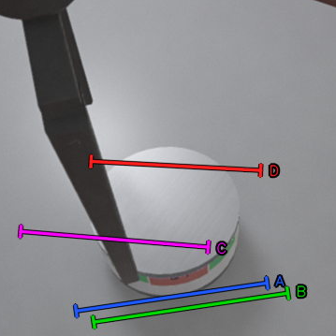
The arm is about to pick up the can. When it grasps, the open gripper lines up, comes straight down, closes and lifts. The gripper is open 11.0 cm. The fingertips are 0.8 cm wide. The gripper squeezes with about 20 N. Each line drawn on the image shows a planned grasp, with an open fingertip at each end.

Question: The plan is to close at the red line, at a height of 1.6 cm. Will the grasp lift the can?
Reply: No.
